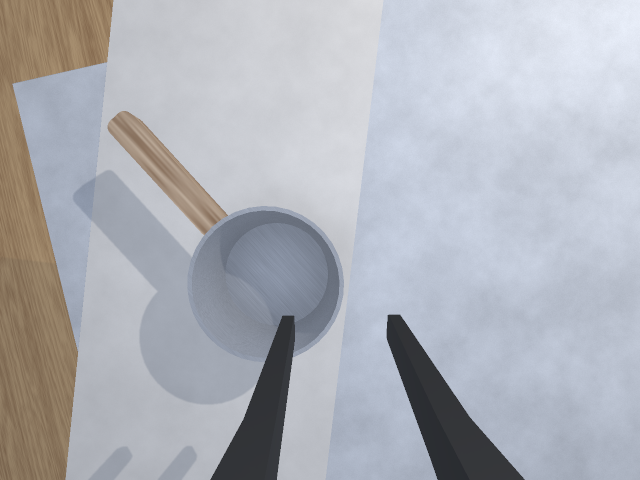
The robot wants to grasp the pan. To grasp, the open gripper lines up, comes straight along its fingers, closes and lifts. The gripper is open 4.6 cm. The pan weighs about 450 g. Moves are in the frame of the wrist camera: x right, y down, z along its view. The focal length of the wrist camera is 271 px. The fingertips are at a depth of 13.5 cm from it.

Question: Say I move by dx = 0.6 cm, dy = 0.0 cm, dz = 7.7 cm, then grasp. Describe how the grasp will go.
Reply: It swings in the fingers, since they grip too far from its center of mass.

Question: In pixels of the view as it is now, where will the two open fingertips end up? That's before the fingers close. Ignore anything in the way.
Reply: [311, 294] and [369, 294]

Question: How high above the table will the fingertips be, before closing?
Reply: 5.4 cm
